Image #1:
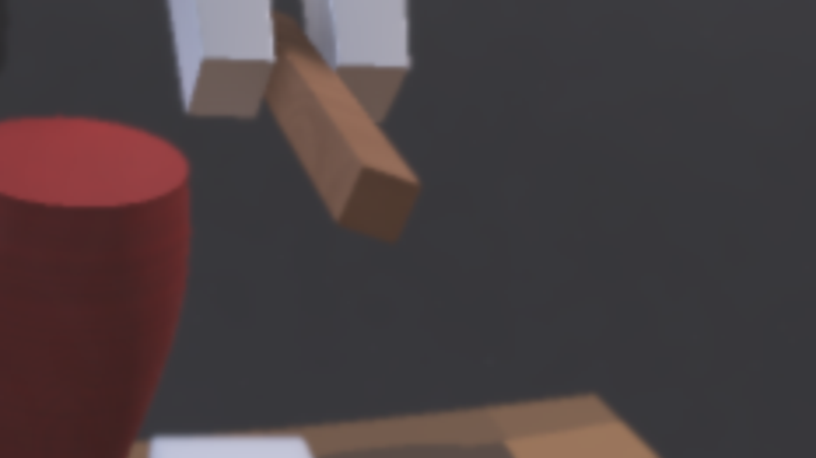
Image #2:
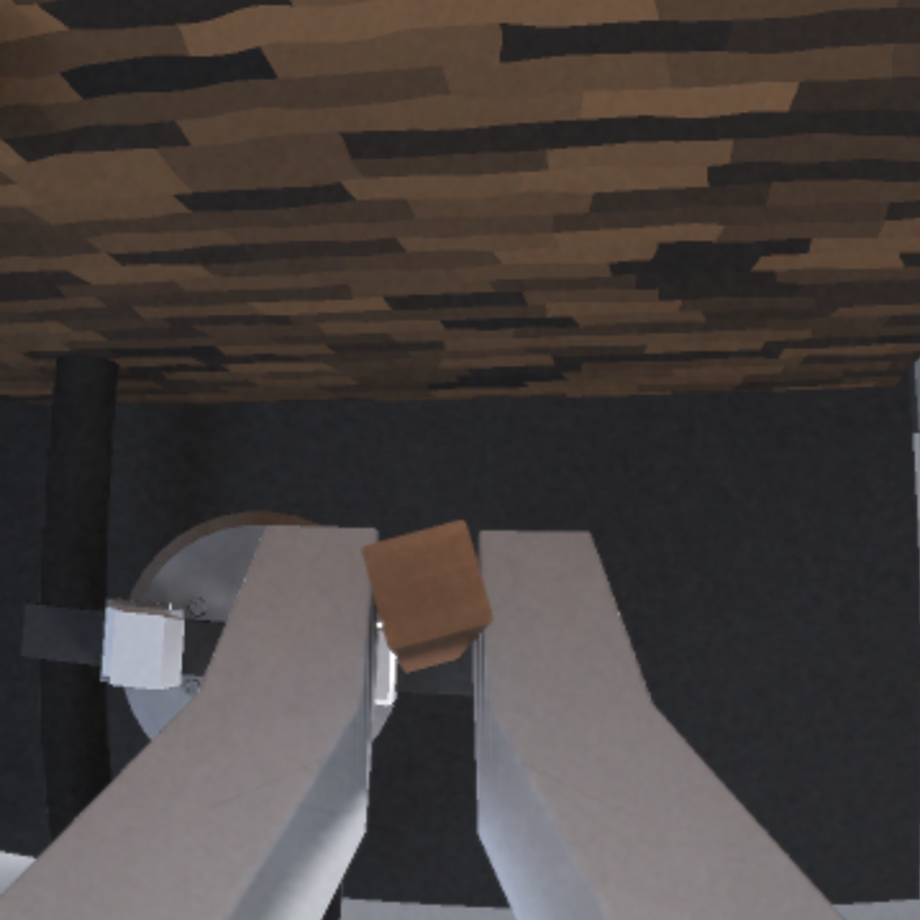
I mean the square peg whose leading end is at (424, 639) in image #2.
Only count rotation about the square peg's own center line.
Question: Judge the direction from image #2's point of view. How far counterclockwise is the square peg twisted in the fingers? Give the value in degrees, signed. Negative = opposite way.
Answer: 17
